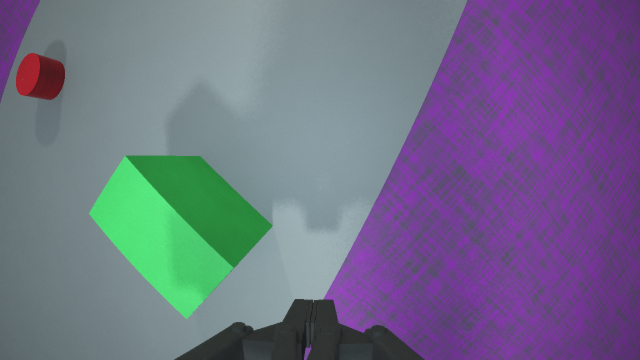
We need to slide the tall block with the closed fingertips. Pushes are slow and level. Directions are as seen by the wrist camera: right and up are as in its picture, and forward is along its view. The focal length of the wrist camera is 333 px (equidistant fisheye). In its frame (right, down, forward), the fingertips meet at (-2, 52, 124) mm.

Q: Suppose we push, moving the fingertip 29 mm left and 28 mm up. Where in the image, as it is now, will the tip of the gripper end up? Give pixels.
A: (238, 240)

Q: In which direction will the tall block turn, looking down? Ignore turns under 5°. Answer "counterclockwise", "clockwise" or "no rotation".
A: counterclockwise
